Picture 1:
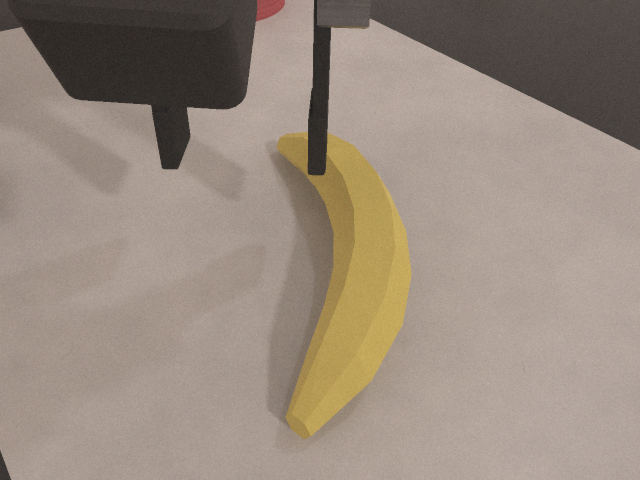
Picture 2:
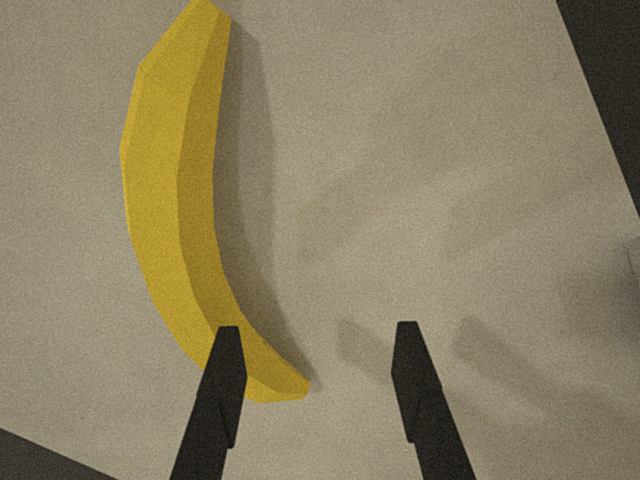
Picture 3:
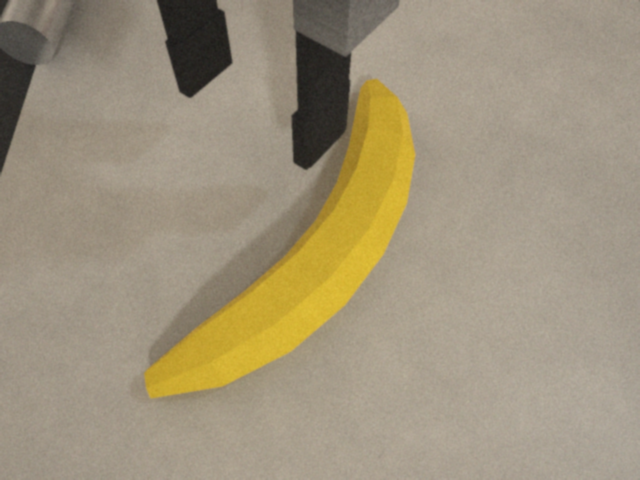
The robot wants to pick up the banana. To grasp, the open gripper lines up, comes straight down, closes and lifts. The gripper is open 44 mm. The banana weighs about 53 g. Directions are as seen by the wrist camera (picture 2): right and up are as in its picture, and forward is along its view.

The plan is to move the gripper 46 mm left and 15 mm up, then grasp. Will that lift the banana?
No.

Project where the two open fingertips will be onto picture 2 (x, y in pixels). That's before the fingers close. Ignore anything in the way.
(88, 301) and (238, 297)
